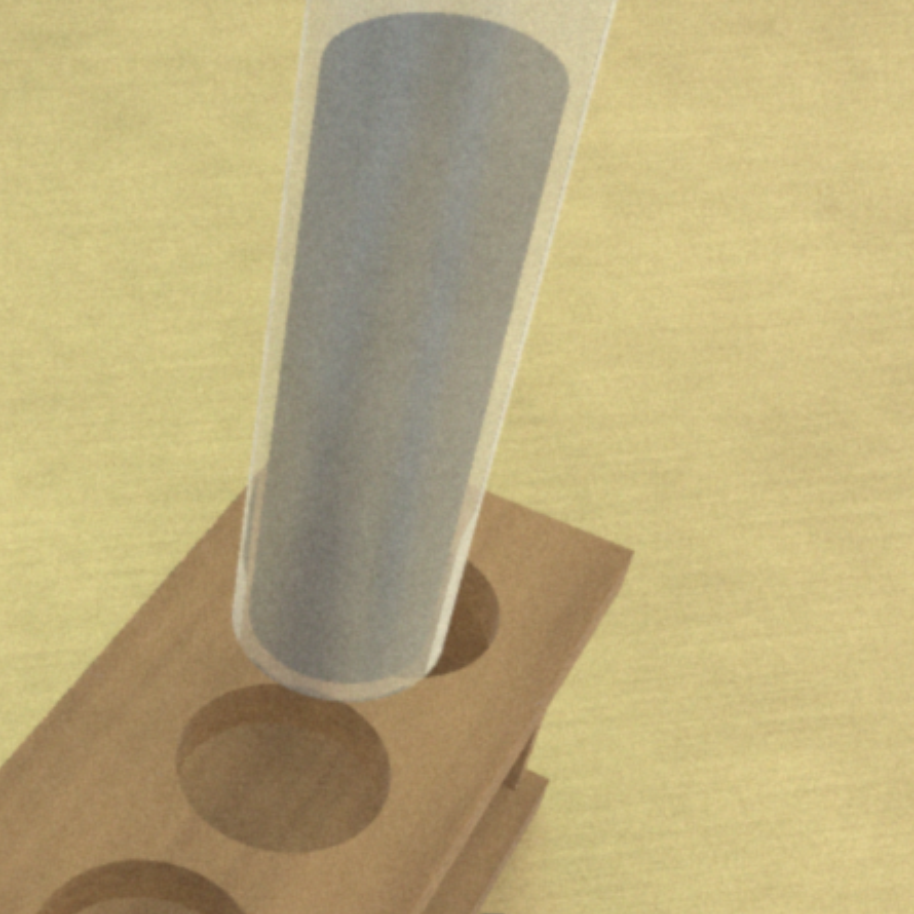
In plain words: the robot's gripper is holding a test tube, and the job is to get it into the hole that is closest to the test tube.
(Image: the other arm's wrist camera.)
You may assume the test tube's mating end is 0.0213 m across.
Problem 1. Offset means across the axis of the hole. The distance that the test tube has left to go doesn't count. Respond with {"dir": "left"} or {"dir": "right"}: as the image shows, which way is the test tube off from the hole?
{"dir": "right"}
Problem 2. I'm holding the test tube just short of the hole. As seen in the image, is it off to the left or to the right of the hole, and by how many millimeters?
To the right, 3.1 mm
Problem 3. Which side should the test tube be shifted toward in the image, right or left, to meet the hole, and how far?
Left, 3.1 mm
